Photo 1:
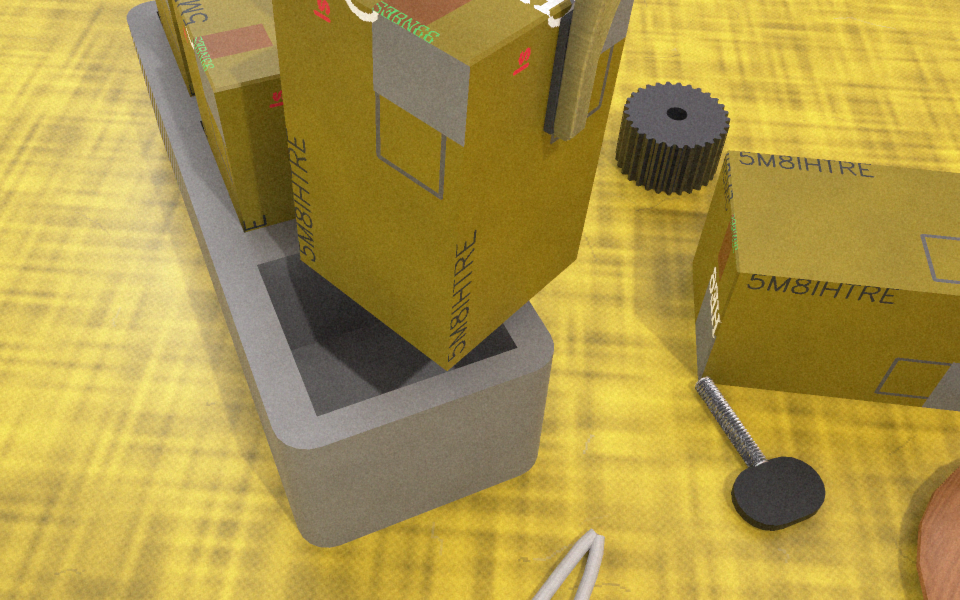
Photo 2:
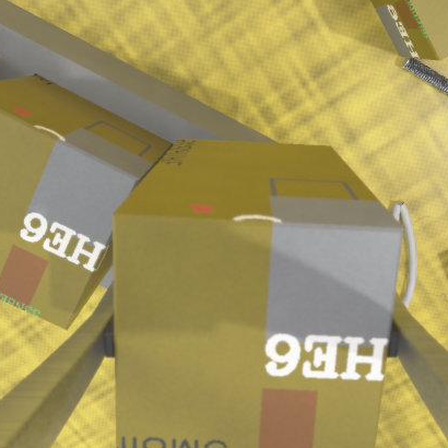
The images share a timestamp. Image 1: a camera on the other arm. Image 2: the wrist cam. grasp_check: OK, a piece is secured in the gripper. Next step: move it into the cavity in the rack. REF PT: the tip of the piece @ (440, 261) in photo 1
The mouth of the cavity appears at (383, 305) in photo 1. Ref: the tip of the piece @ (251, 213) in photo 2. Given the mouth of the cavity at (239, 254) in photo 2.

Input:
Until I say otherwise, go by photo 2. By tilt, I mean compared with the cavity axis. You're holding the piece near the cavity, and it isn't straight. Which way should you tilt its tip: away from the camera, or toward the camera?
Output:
toward

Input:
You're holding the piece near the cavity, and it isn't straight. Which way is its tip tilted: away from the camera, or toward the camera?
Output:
away

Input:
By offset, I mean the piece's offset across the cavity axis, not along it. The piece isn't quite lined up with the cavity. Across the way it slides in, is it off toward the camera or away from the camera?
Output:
toward

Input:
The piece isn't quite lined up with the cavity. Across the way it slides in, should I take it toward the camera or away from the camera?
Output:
away

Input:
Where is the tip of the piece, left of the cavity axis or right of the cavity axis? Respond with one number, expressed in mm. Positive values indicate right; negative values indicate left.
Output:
+3

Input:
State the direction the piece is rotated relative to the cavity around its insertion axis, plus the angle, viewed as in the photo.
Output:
counterclockwise, 25°

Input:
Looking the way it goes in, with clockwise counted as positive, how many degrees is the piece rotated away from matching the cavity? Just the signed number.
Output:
-25

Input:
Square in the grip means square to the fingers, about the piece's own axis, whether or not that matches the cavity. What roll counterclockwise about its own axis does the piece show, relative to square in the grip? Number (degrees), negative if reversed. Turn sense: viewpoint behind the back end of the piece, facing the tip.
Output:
-3

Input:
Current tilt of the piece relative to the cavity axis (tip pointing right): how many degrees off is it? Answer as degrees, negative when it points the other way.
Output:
-1

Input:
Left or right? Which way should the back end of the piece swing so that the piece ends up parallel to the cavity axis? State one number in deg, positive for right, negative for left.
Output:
-1

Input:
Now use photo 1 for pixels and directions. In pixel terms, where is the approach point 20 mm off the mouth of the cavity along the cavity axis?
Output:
(379, 251)

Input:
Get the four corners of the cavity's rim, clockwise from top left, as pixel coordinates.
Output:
(256, 265), (437, 213), (517, 347), (316, 416)

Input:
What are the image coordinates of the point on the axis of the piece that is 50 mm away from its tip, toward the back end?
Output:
(449, 106)

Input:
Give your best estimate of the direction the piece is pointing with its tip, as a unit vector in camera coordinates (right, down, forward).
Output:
[-0.07, 0.65, 0.76]

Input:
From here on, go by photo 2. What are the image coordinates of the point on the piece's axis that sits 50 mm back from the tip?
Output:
(251, 272)

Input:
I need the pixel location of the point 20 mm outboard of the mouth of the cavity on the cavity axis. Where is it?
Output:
(235, 278)

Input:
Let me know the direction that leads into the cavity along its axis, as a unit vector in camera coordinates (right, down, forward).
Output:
[0.03, -0.27, 0.96]

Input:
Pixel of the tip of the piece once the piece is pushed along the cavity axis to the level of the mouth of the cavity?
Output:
(251, 209)

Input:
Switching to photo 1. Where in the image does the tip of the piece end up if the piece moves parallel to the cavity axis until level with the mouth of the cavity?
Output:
(440, 274)

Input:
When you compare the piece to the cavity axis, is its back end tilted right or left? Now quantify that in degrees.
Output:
right, 2 deg

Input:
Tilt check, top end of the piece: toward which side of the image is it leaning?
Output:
Right
